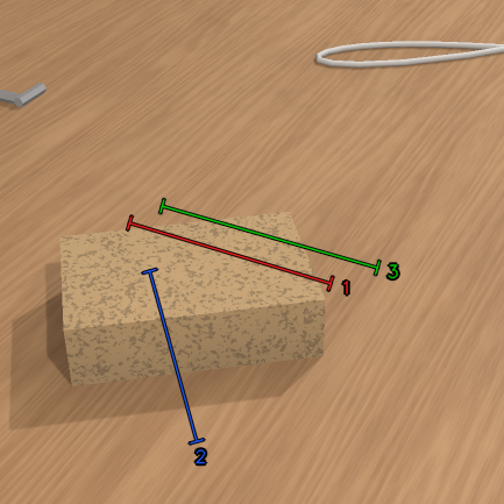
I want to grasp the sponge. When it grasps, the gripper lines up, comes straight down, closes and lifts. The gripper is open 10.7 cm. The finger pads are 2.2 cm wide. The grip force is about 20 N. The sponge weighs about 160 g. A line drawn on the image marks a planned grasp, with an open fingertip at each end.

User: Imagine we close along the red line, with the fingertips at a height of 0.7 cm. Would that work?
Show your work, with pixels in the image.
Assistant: Open fingertips: [129, 223] and [330, 283]
Way in: clear.
The fingers overlap it by 2.2 cm from their tips.
They meet a corner or a slope.
That's too steep for friction to hold.
Answer: No
